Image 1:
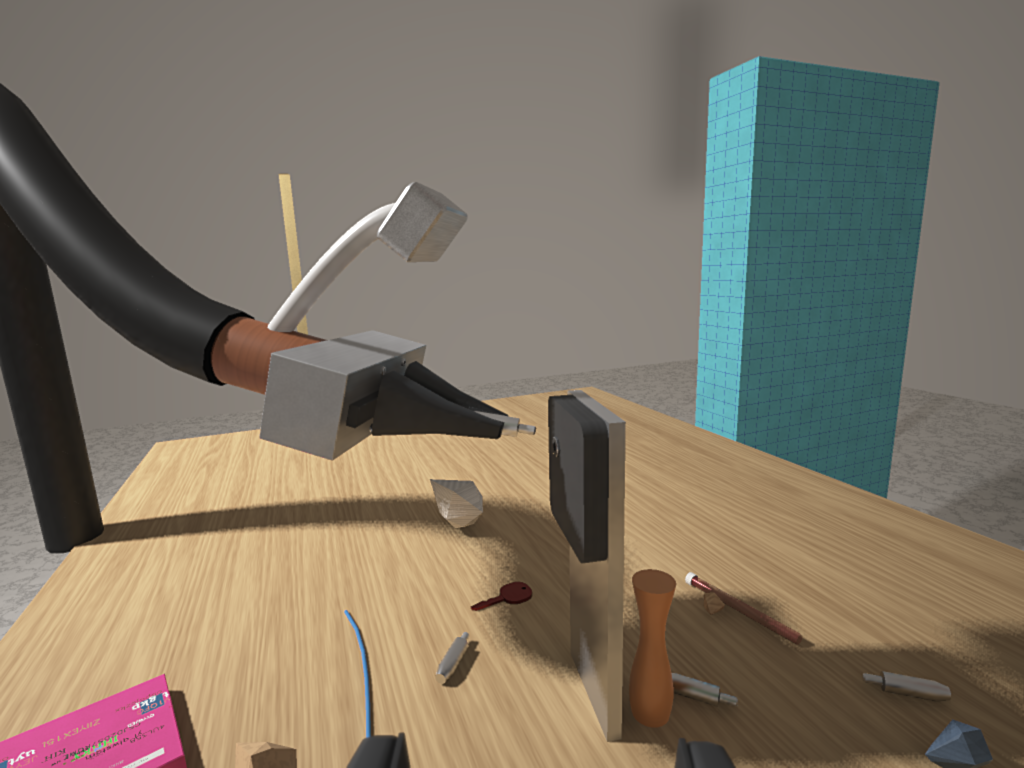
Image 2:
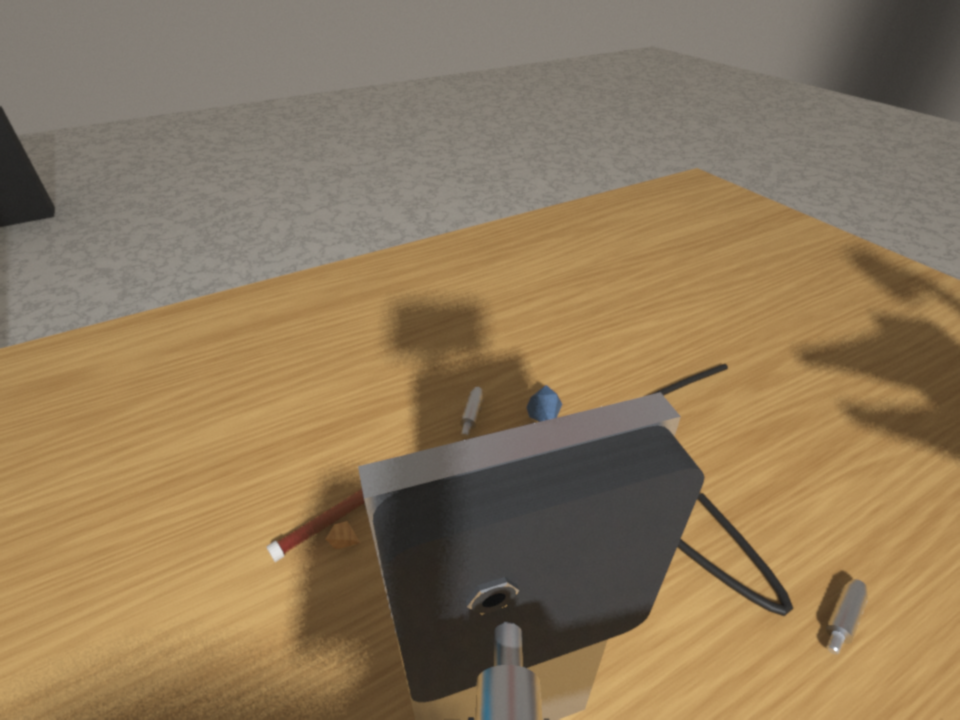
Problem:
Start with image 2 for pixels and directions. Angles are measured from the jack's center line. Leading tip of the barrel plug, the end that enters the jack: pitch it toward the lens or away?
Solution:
Toward the lens
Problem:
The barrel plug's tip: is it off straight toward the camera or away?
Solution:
Away, by 13°.
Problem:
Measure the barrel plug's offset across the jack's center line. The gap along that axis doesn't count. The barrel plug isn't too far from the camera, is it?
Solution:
No, it isn't.
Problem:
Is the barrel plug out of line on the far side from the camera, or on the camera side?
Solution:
On the camera side, 11 mm.
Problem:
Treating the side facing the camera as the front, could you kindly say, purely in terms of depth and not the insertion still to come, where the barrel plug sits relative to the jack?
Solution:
In front of it
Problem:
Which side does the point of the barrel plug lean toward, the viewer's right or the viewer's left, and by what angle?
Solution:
The viewer's right, 18°
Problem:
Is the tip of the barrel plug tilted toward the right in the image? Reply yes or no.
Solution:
yes
